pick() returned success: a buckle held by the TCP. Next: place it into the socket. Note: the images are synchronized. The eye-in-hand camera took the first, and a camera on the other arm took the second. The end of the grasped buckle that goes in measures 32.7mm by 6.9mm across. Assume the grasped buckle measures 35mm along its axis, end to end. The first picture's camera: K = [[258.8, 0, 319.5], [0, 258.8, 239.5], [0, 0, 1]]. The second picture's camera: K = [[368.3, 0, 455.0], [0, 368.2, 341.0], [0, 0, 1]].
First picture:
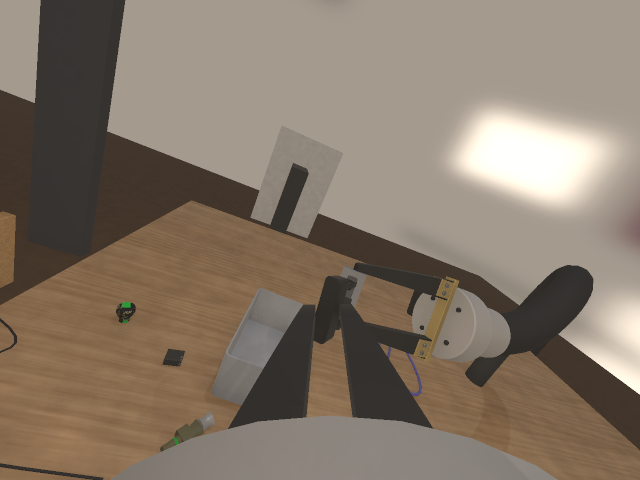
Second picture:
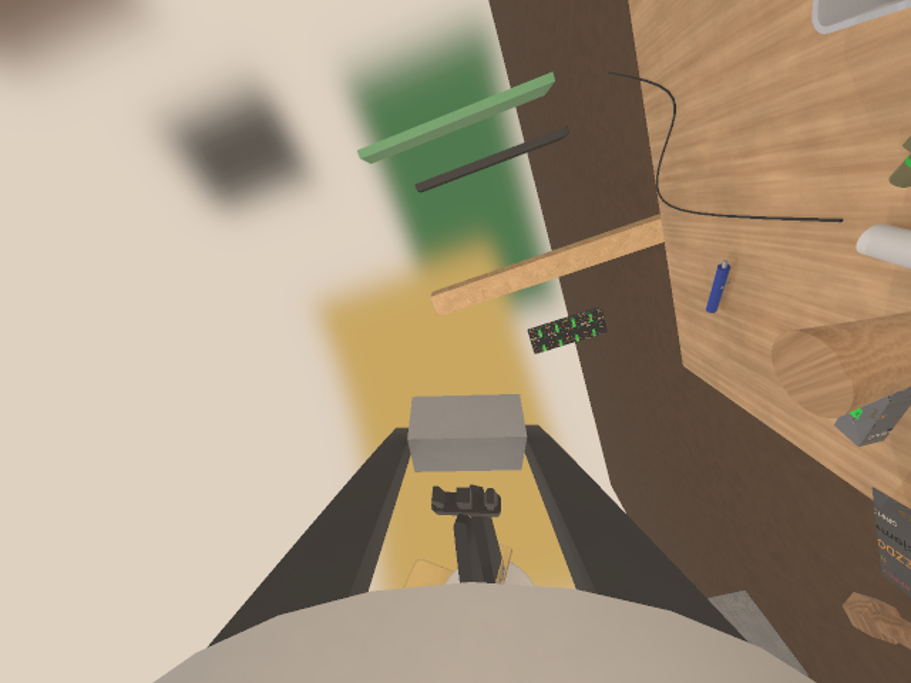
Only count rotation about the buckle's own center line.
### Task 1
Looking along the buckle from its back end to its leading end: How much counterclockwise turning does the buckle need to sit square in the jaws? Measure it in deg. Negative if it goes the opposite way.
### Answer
19

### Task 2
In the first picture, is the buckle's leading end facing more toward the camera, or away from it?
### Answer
Away
